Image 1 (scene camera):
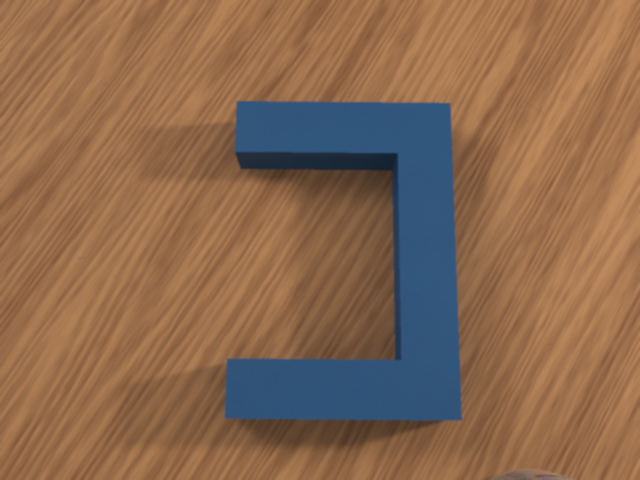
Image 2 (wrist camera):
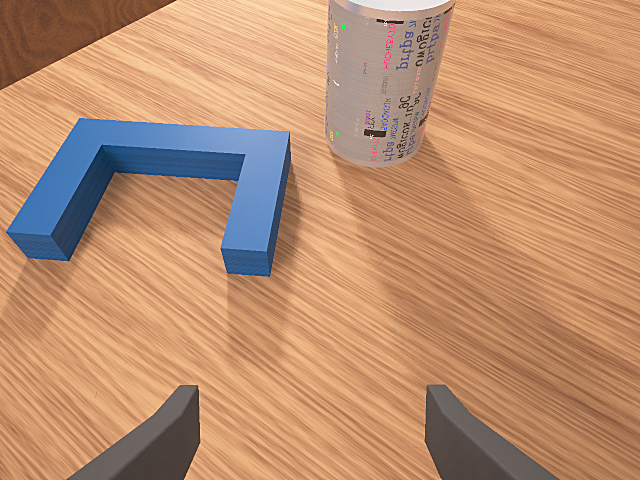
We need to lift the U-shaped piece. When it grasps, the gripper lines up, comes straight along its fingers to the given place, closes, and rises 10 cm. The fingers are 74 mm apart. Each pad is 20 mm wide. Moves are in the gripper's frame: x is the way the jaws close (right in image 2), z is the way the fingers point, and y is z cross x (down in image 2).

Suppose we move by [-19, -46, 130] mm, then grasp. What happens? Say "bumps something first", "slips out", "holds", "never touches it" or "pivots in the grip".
holds
